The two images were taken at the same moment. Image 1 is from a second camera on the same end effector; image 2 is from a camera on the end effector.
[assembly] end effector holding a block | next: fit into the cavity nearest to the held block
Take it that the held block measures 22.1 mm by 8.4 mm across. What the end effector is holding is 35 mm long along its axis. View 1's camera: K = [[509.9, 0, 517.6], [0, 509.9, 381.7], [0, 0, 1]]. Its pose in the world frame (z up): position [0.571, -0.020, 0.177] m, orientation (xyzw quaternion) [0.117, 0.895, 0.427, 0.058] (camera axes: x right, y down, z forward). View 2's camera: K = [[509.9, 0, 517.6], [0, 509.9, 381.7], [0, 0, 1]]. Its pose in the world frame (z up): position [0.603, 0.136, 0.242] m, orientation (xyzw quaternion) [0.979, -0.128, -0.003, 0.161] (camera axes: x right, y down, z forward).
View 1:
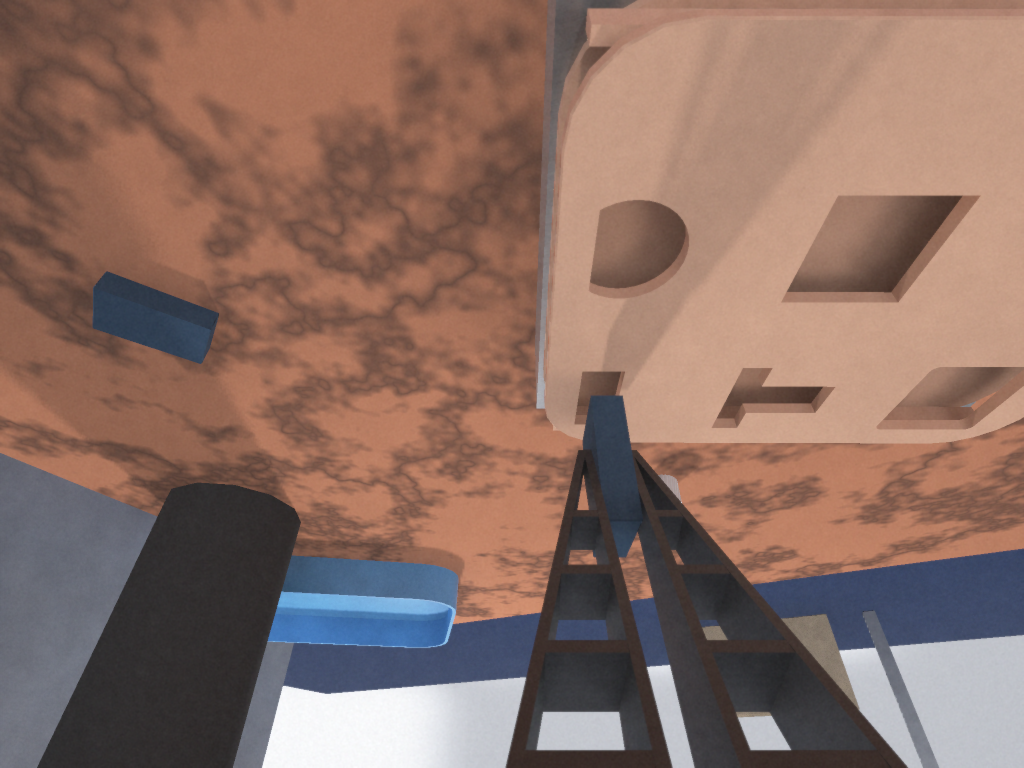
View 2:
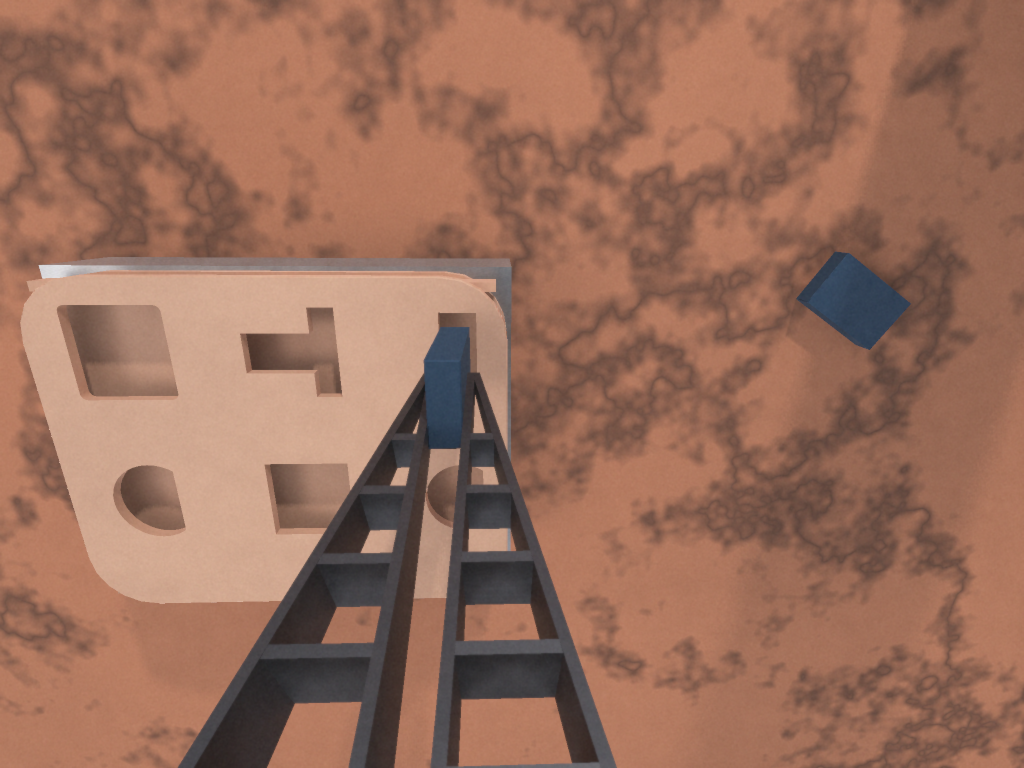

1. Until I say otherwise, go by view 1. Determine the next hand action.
It's lined up and straight, so push it straight in.
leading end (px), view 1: (601, 419)
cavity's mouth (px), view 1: (598, 399)
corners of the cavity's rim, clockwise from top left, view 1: (582, 371), (625, 371), (611, 424), (574, 424)
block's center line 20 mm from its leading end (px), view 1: (609, 484)
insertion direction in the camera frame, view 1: [0.00, -0.78, 0.63]
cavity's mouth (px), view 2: (458, 353)
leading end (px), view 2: (456, 363)
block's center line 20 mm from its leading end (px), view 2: (449, 385)
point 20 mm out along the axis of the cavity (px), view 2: (452, 372)
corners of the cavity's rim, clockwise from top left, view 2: (437, 312), (476, 312), (477, 391), (441, 391)
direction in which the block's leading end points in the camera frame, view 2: [-0.03, -0.32, 0.95]
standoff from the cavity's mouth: 7.5 mm
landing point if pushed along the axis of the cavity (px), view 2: (458, 356)
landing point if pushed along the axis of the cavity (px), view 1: (598, 397)
